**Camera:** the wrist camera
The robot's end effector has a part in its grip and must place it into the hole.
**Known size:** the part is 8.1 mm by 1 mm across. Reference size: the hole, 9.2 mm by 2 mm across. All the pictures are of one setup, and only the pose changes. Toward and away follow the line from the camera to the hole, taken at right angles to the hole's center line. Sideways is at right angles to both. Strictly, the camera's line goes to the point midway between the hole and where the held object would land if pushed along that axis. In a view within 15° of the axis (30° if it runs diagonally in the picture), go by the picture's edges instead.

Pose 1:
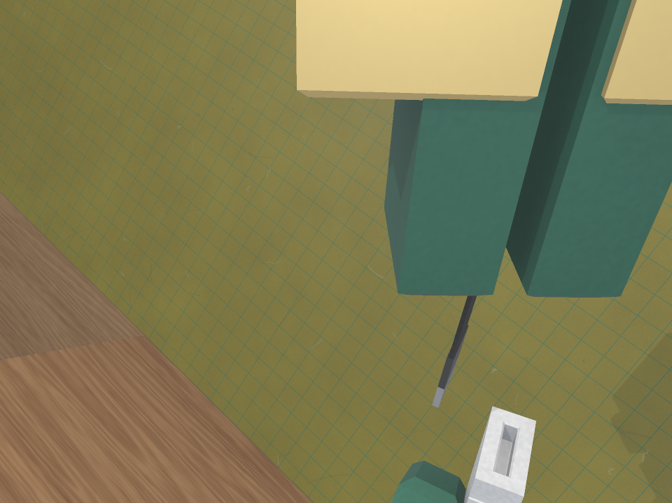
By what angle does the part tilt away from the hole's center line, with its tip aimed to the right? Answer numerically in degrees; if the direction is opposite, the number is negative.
-3
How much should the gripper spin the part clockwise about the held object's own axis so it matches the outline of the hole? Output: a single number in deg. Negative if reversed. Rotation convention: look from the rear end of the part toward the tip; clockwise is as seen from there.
-3
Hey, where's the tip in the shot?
[443, 388]
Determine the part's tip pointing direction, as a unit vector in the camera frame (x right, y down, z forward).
[-0.11, 0.81, 0.57]

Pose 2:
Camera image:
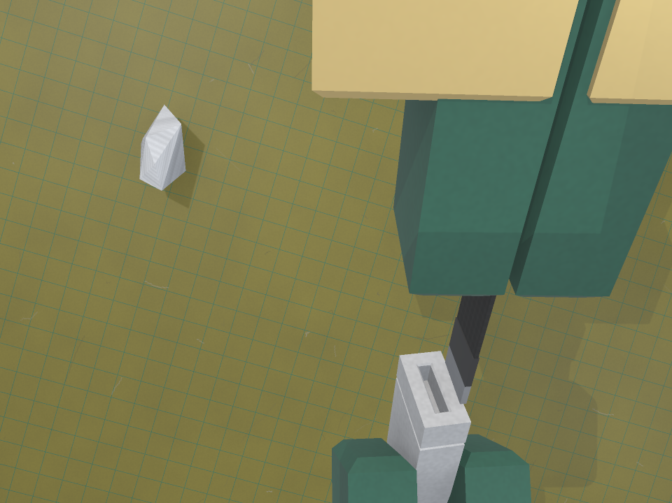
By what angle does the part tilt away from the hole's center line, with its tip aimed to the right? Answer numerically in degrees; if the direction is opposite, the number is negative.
-1
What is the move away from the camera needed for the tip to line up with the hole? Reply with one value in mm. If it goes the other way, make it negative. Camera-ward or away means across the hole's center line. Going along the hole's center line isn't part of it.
-1.0
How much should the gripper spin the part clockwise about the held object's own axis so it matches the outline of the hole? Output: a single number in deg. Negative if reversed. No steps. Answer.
-2
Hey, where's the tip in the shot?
[455, 382]
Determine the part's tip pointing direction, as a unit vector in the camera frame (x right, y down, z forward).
[-0.04, 0.79, 0.62]

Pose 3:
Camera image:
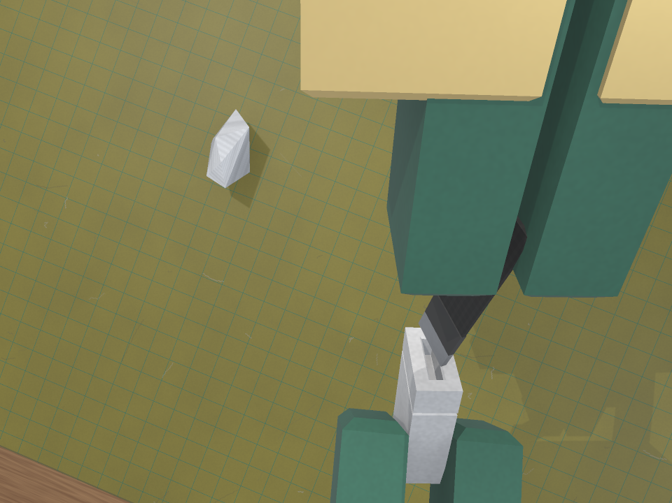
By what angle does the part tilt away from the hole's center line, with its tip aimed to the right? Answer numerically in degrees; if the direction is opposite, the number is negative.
-11
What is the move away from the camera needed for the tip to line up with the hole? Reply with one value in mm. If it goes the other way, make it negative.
-1.4
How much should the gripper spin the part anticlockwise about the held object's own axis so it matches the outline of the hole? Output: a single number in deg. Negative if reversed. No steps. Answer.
-22
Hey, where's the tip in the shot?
[431, 343]
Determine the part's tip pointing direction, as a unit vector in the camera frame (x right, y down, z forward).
[-0.14, 0.58, 0.80]

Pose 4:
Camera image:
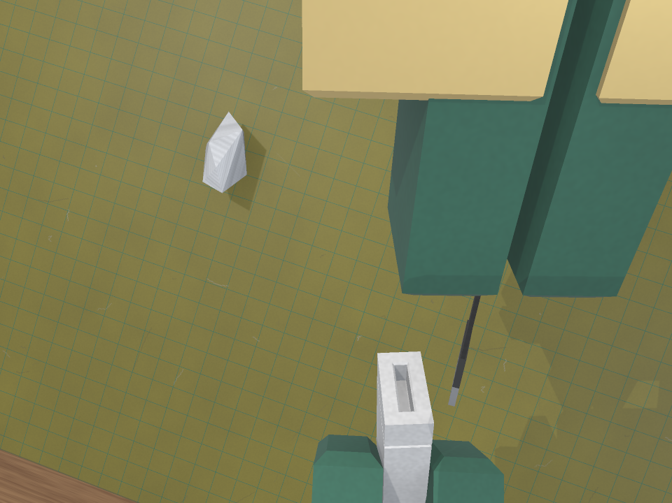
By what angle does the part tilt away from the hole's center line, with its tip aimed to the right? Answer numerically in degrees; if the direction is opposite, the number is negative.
-4
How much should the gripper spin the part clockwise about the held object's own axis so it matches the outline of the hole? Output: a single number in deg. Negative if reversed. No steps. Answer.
-20
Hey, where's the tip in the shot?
[455, 385]
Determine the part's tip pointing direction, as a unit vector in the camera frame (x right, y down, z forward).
[-0.03, 0.80, 0.60]

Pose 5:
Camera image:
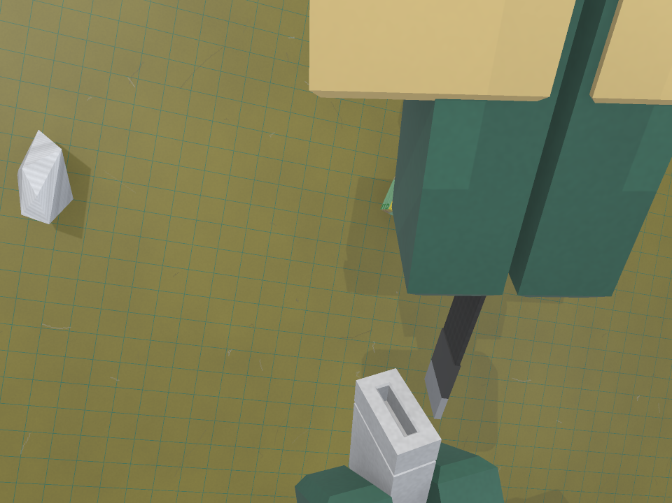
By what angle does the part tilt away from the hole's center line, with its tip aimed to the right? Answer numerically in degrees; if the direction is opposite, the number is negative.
-6
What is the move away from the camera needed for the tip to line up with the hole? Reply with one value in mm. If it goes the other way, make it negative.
-1.6
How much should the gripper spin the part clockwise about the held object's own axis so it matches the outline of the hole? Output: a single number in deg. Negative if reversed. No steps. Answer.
-21
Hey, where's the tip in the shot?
[432, 398]
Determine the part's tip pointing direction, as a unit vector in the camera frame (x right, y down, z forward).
[-0.18, 0.85, 0.49]

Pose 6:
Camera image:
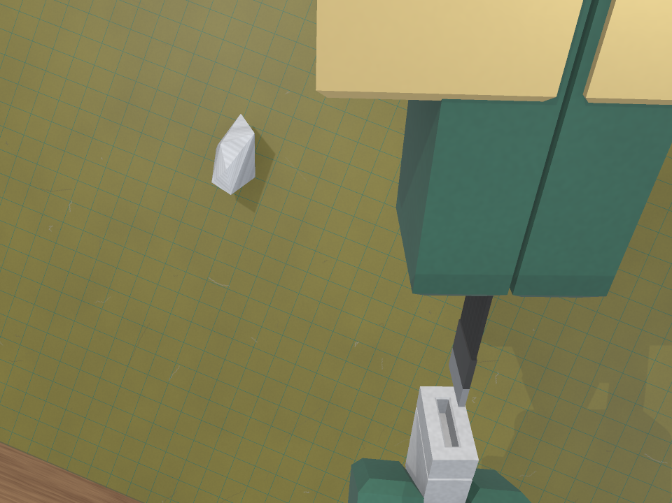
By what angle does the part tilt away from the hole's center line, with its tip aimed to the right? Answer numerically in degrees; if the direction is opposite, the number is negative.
0
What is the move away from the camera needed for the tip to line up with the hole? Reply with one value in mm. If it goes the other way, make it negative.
0.0
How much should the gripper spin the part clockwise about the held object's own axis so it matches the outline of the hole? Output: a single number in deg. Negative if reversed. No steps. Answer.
0
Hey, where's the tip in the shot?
[456, 385]
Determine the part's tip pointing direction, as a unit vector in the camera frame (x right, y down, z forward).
[-0.03, 0.80, 0.60]

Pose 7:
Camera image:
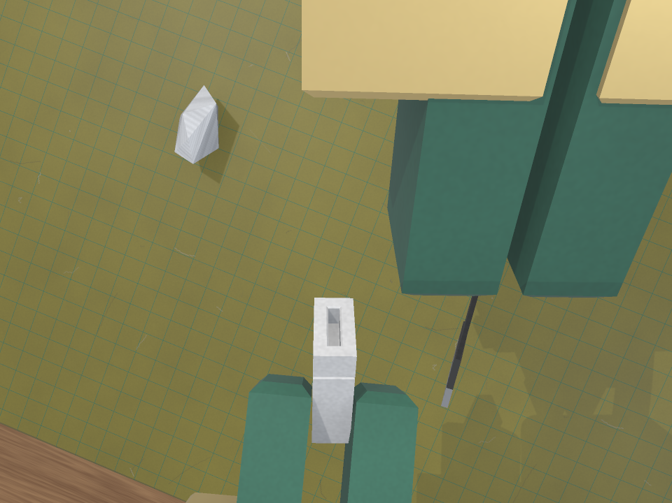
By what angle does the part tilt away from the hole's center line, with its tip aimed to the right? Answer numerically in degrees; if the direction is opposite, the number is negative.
-2
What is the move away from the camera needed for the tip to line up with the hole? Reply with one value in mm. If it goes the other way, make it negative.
10.4
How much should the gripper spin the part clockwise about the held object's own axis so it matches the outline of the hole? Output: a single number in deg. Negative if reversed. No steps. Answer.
-20
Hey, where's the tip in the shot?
[449, 387]
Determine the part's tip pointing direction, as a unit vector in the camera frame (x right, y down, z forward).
[-0.07, 0.81, 0.58]

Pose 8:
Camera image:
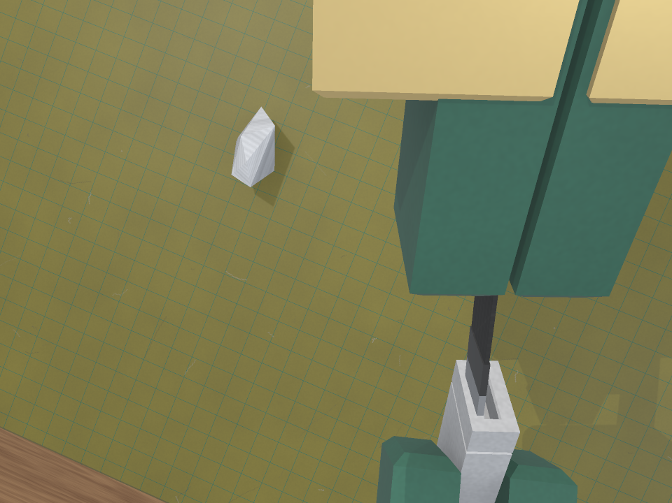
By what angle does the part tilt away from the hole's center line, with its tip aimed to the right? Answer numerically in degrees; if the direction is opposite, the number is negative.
6
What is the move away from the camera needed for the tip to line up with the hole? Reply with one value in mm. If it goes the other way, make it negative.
3.8
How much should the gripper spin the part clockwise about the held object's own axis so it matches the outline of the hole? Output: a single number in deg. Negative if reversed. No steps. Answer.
1
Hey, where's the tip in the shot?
[473, 394]
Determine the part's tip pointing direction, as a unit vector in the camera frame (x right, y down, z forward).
[0.05, 0.84, 0.54]
